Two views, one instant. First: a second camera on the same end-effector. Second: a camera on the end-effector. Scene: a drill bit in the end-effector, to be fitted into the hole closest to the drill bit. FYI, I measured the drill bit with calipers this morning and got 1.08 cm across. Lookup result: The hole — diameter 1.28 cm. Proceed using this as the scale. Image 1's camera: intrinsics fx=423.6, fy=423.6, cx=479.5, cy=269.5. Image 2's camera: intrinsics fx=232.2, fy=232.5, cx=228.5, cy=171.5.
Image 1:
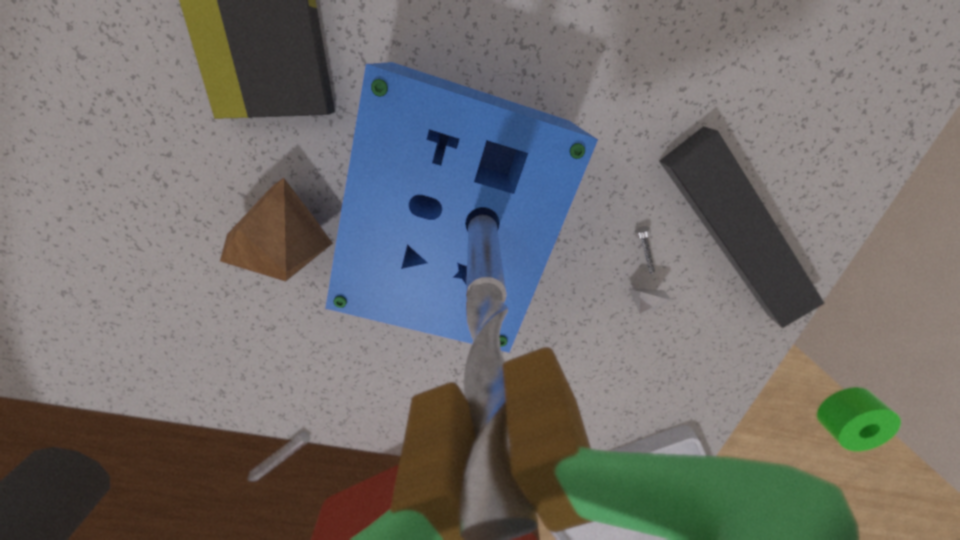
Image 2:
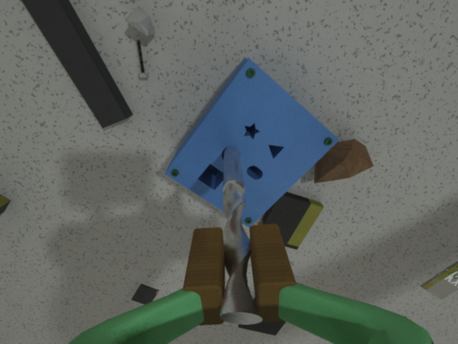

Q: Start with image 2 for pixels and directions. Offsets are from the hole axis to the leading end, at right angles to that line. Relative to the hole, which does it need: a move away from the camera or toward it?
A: away
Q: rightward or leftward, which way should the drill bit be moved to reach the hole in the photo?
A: leftward
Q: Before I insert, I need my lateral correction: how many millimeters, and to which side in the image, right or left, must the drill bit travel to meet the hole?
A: 1 mm, left
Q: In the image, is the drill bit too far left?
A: No
